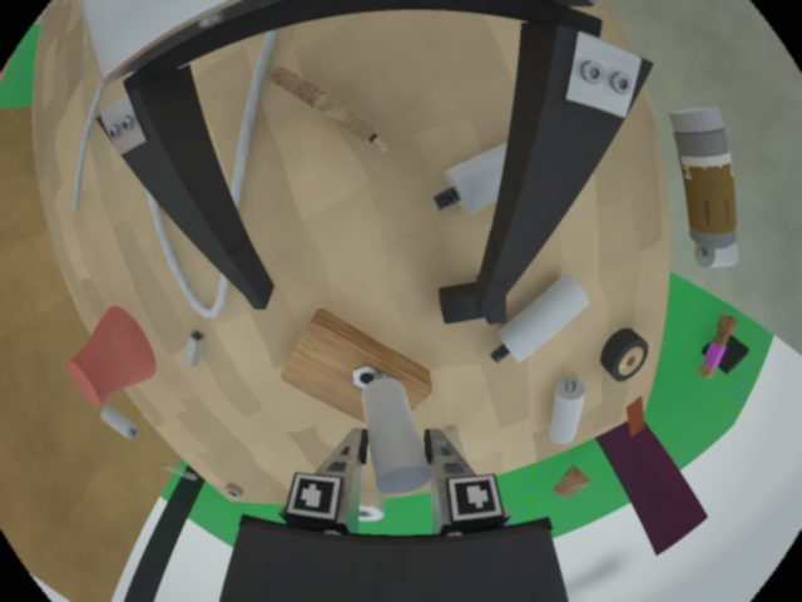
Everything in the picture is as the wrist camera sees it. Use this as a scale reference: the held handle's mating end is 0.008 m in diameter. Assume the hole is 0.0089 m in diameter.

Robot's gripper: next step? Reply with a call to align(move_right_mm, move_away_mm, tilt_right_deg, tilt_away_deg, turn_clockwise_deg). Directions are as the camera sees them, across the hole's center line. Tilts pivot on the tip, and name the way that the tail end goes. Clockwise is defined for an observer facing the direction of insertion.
align(-7.1, 1.3, -11, 0, 0)
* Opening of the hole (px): (367, 378)
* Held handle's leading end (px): (380, 379)
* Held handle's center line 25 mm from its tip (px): (387, 412)
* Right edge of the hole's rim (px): (375, 379)
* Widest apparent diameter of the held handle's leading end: 14 px
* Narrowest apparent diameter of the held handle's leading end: 11 px
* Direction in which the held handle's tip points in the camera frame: [-0.20, -0.41, 0.89]
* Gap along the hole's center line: 1 mm
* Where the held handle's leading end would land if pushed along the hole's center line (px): (380, 378)
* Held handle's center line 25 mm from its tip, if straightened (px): (377, 412)
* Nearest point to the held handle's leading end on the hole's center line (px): (367, 379)
